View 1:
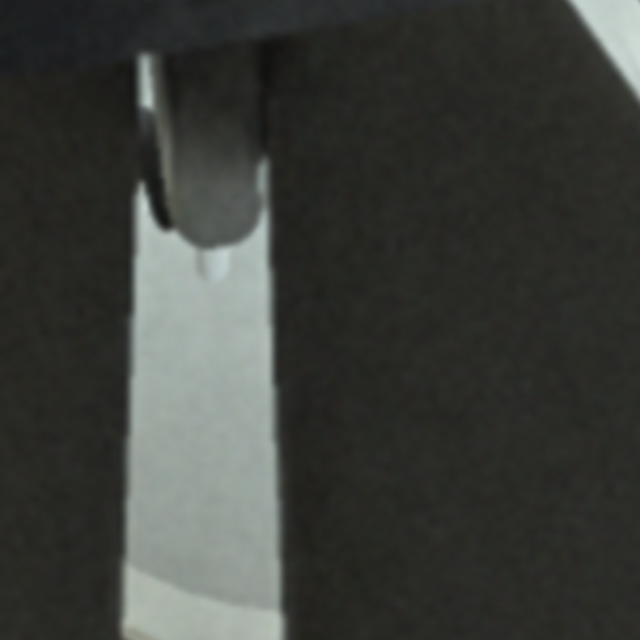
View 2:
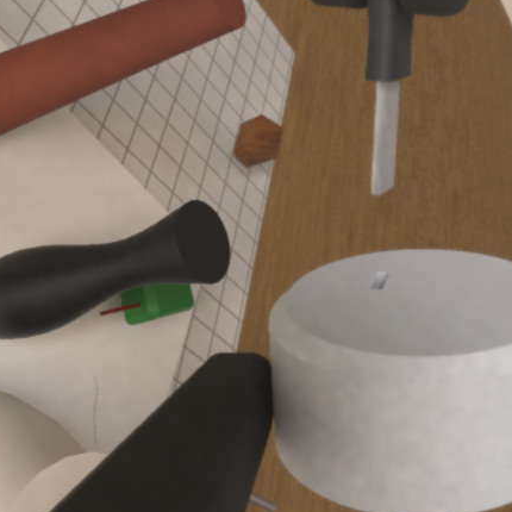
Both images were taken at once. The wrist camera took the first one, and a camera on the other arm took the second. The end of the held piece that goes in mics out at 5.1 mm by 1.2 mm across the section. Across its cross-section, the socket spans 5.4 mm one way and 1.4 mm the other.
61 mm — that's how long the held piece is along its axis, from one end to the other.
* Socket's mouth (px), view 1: (153, 165)
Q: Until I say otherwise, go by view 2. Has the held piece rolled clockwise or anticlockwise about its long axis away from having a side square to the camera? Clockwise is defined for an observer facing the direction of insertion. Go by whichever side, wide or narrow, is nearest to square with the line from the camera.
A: Clockwise
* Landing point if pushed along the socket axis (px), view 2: (384, 298)
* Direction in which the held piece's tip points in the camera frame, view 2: [-0.06, 0.97, 0.23]
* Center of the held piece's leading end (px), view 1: (204, 212)
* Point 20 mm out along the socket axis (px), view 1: (110, 37)
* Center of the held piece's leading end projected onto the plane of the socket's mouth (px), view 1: (223, 278)
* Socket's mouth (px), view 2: (379, 280)
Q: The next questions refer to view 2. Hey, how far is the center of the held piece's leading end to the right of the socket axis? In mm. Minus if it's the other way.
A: 0
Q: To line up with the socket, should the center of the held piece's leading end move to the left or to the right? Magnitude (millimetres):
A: 0 mm
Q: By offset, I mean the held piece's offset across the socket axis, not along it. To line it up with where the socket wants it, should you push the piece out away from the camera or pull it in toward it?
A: Push out
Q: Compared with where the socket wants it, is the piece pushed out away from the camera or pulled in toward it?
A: Pulled in
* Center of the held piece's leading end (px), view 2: (382, 189)
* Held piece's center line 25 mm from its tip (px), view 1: (201, 6)
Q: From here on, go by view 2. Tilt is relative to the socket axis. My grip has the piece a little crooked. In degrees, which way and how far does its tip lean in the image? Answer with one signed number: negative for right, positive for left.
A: 4°
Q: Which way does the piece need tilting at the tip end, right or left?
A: Right
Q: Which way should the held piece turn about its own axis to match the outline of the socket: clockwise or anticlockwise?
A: Anticlockwise
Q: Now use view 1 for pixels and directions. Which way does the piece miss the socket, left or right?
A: right
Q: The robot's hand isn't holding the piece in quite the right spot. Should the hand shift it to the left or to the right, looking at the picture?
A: It should shift it to the left.
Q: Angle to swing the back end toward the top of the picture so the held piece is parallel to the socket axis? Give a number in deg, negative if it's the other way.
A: -2
